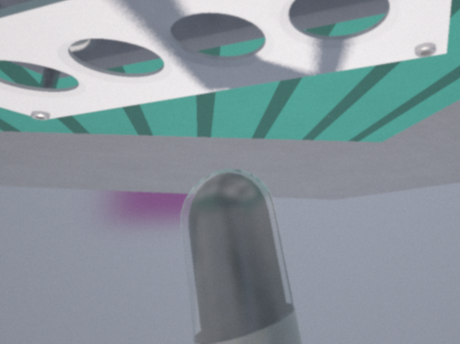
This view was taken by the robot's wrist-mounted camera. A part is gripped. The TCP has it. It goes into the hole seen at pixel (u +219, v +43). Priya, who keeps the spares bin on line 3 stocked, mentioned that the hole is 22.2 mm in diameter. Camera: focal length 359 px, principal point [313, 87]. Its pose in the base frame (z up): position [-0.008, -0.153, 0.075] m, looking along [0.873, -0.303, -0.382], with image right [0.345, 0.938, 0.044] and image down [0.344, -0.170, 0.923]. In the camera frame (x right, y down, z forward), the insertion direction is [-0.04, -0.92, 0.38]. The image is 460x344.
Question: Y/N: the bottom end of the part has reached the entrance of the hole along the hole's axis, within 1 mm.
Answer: no
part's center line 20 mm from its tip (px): [236, 259]
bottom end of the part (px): [222, 171]

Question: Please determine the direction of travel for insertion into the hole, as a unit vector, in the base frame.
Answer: [0.00, 0.00, -1.00]
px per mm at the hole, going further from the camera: 2.1
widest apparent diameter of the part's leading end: 18 px
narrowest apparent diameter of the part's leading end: 3 px
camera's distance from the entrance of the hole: 8.9 cm

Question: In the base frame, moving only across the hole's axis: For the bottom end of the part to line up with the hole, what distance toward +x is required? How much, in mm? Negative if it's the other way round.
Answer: -11.9

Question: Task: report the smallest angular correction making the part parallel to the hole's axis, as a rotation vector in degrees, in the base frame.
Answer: [9, -7, 0]

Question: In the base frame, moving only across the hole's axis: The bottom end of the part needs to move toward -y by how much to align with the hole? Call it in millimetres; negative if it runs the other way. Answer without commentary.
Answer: -5.3
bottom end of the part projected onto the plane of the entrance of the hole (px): [227, 67]

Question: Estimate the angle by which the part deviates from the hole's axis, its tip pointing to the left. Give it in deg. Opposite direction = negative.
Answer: 11.7

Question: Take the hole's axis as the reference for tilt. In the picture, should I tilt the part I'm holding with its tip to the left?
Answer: No

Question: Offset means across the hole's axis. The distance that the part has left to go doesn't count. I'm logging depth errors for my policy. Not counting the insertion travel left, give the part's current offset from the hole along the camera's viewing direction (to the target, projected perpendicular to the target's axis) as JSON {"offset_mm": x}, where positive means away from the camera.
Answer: {"offset_mm": 12.8}

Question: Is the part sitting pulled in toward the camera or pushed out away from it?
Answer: Pushed out away from the camera, 12.8 mm.
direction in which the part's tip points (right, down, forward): [-0.24, -0.92, 0.31]
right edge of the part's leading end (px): [231, 169]
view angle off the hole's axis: 60.8°
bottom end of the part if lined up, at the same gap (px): [211, 160]

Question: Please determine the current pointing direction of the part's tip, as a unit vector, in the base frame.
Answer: [-0.13, -0.16, -0.98]
